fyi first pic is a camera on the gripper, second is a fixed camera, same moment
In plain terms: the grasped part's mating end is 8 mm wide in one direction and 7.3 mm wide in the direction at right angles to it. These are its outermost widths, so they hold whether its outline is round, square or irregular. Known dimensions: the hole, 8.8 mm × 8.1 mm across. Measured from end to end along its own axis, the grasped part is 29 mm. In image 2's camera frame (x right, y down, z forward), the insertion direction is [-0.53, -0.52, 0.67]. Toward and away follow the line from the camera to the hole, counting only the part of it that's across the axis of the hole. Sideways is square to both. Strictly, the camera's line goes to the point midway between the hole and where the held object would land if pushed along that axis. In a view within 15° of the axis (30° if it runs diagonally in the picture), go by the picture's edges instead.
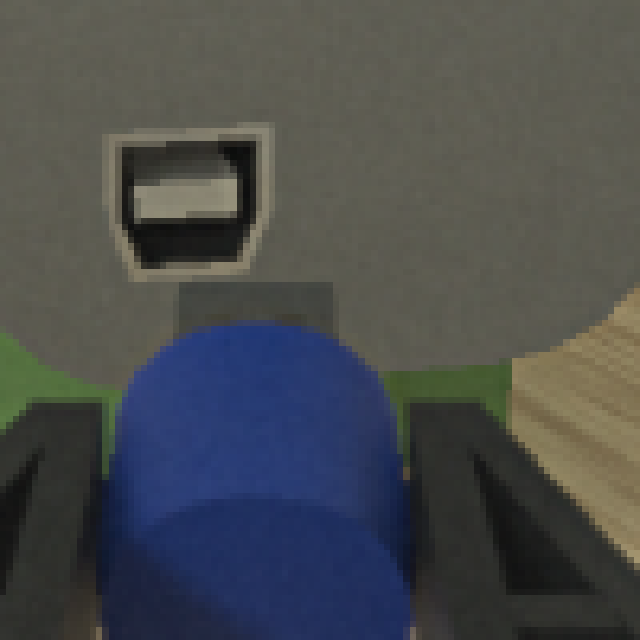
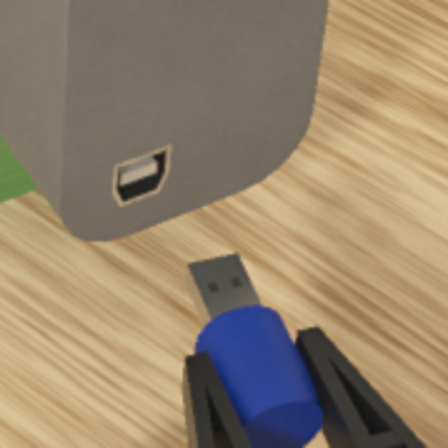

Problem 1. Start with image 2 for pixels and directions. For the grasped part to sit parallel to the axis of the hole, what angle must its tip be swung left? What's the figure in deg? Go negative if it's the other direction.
11
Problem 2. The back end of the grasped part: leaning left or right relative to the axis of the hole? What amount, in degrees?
left, 11 degrees
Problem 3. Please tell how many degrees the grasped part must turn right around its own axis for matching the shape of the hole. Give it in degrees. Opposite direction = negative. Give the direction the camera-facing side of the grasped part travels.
0
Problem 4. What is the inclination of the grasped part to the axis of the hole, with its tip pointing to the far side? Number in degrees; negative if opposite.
6
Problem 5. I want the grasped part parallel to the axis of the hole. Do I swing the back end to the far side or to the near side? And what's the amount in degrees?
far side, 6 degrees
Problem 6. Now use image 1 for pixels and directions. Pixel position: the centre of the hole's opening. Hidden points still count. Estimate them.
(189, 203)
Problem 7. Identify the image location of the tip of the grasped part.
(255, 345)
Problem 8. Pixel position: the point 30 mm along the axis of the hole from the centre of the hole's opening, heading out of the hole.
(303, 404)
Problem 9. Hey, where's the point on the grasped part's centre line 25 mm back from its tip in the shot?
(255, 576)
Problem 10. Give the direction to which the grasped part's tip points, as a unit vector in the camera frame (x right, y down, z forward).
[0.00, -0.21, 0.98]
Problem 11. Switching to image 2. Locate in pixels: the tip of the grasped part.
(210, 274)
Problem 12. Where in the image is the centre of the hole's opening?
(141, 177)
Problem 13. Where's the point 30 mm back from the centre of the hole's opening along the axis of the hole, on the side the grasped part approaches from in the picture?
(243, 309)
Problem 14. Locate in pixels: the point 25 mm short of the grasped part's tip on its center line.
(269, 405)
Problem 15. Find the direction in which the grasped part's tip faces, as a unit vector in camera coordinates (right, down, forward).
[-0.33, -0.55, 0.76]
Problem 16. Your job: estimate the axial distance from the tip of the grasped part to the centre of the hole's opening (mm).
21.8 mm
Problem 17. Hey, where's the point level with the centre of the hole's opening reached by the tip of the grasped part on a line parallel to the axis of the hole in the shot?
(137, 179)
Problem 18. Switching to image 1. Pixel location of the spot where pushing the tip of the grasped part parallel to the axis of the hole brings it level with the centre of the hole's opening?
(179, 207)
